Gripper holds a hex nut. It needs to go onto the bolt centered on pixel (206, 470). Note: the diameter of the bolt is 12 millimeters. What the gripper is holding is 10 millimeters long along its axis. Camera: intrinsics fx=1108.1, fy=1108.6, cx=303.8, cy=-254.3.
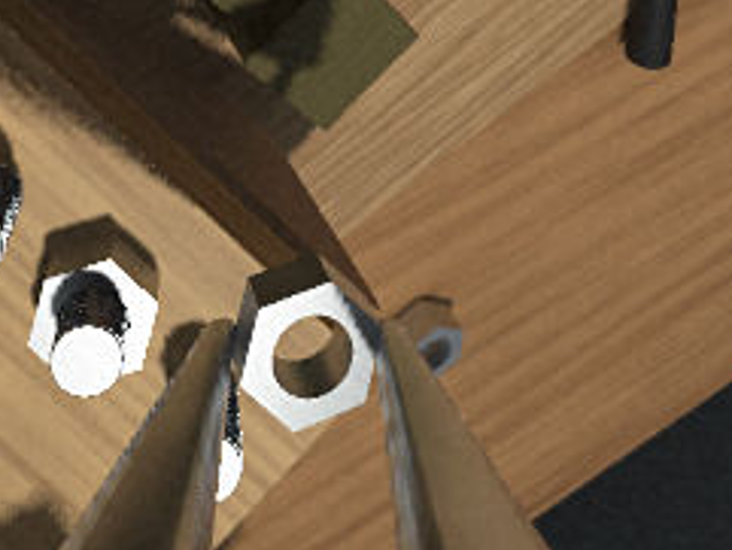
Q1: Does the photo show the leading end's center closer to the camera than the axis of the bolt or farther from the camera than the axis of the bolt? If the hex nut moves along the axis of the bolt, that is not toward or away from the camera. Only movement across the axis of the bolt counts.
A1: Closer
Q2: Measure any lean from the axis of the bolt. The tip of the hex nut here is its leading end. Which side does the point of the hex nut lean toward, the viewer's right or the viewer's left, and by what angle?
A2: The viewer's left, 7°
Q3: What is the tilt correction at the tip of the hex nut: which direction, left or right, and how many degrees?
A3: Right, 7°
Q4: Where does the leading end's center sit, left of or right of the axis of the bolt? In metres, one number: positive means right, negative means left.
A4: 0.0163
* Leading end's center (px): [297, 320]
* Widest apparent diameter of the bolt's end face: 75 px
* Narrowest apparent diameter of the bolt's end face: 69 px
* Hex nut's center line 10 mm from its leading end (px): [312, 356]
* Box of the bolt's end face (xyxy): [170, 434, 241, 506]
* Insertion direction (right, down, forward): [-0.10, -0.01, 1.00]
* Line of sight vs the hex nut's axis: 30°
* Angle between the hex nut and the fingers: 12°
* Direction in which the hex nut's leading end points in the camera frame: [-0.22, -0.01, 0.98]
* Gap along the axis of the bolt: 0.0057 m
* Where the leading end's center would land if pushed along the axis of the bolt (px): [294, 302]
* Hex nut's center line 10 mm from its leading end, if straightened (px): [304, 356]
